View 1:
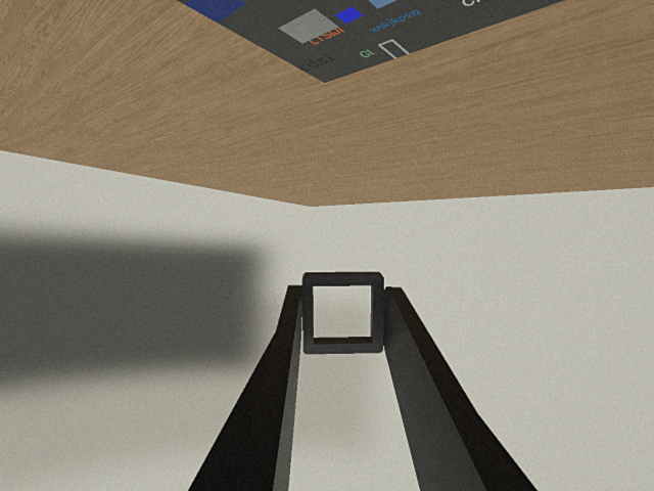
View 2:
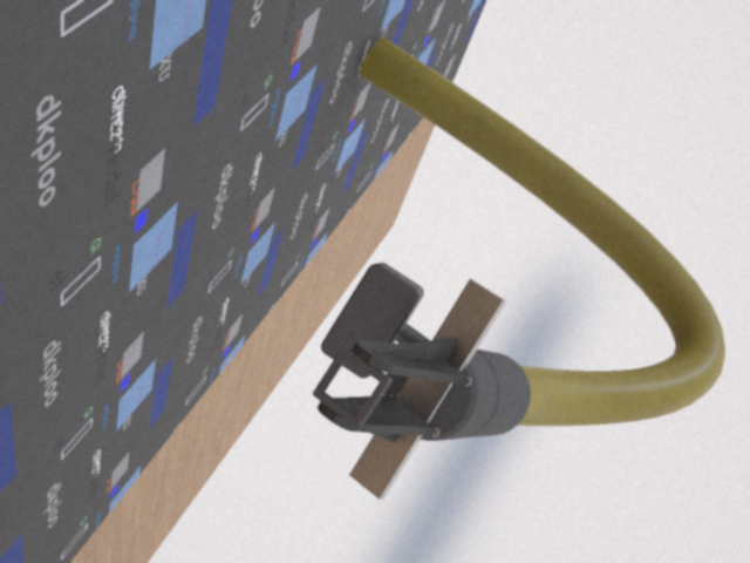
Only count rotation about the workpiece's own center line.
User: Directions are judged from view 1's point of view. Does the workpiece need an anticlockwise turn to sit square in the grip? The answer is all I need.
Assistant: no
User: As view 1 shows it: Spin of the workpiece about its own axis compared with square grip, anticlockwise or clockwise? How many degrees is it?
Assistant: anticlockwise, 2 deg
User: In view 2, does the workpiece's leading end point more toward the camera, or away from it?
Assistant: toward
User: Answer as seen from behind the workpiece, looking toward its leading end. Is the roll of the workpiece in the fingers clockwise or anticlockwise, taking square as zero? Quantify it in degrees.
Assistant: anticlockwise, 2 deg
